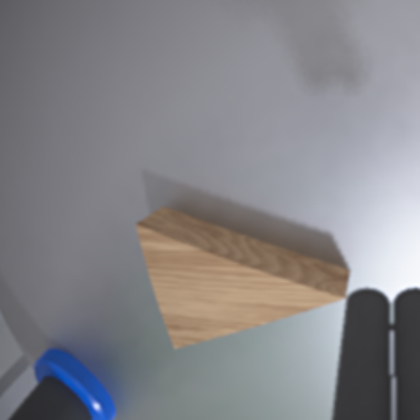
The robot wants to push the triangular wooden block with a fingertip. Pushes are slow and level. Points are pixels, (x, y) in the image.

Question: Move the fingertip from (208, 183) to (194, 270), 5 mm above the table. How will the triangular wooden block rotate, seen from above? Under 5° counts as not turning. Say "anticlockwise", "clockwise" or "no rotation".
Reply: anticlockwise
